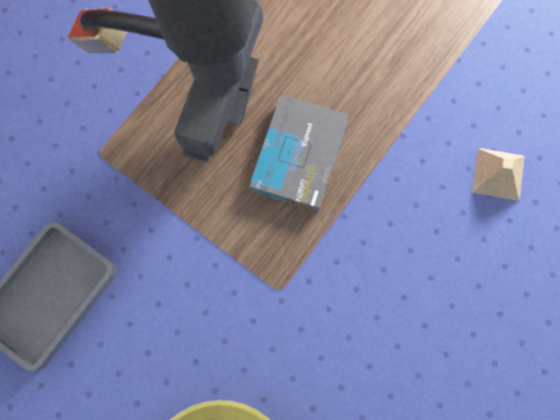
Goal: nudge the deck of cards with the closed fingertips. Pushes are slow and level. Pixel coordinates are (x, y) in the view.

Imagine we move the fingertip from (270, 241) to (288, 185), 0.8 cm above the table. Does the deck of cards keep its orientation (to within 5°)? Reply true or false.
true

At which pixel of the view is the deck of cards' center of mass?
(299, 152)
